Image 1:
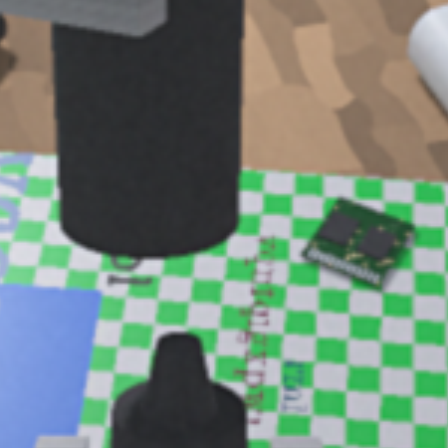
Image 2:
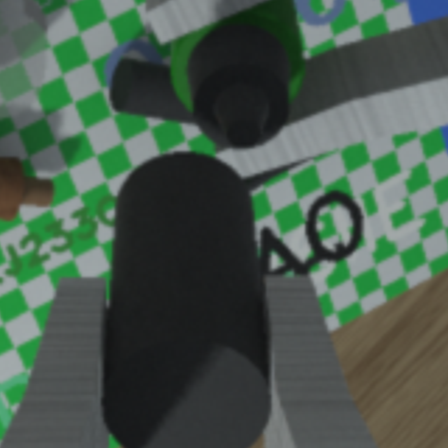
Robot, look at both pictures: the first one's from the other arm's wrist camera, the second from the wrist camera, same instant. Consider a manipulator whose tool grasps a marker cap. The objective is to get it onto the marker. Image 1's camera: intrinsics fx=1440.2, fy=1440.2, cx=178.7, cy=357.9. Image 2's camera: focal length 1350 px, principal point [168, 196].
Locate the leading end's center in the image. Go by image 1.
[149, 223]
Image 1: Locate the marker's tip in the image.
[179, 341]
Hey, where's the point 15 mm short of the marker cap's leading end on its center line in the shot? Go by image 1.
[148, 79]
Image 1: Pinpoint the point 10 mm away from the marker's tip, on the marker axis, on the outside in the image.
[179, 247]
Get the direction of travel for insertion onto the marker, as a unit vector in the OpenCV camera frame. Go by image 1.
[0.00, 0.88, 0.48]
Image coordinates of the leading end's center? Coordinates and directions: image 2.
[184, 209]
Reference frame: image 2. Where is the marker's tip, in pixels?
[243, 134]
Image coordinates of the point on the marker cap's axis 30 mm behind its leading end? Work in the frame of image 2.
[185, 352]
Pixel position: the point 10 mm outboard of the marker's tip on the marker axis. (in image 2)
[247, 172]
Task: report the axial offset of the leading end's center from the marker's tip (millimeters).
8 mm
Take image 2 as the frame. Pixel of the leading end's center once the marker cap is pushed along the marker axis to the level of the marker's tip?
[184, 177]
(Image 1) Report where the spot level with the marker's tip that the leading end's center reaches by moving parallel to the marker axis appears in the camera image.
[150, 296]
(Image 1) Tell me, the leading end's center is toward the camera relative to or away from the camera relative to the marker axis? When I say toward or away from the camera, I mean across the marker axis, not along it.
away
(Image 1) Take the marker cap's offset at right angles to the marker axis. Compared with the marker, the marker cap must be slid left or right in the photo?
Right
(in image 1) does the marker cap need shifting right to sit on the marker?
yes
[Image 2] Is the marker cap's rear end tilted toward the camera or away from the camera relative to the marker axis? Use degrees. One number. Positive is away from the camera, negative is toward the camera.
0
